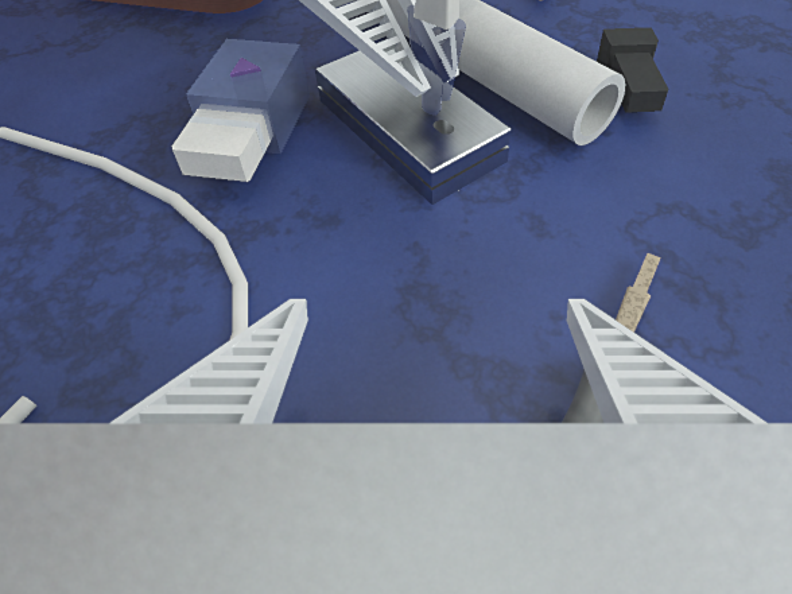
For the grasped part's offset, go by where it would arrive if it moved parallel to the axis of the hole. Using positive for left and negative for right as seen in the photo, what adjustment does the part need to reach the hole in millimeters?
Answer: -4 mm
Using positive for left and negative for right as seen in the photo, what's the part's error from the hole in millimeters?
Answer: +4 mm
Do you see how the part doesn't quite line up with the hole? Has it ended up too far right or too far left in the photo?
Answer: It's ended up too far left.
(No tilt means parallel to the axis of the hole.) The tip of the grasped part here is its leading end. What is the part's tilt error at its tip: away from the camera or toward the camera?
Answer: The tip is off by 5° away from the camera.
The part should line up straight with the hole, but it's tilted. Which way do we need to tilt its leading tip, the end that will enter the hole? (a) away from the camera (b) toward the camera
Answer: b
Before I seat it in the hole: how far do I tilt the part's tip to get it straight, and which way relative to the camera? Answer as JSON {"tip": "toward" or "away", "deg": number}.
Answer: {"tip": "toward", "deg": 5}
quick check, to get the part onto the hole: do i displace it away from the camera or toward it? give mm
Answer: toward the camera, 8 mm
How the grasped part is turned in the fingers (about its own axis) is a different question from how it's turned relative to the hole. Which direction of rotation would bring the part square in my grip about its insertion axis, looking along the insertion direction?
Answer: Clockwise
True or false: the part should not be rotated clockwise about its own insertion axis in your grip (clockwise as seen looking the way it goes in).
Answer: False
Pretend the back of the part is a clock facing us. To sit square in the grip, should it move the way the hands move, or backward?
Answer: It should move the way the hands move, 23°.
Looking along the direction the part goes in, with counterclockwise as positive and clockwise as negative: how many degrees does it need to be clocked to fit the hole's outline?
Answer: -23°
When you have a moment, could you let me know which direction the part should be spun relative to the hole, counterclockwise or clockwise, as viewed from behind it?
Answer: Clockwise
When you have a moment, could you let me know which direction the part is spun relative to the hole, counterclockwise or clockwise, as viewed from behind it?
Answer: Counterclockwise
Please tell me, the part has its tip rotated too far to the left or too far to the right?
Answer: Too far to the left.
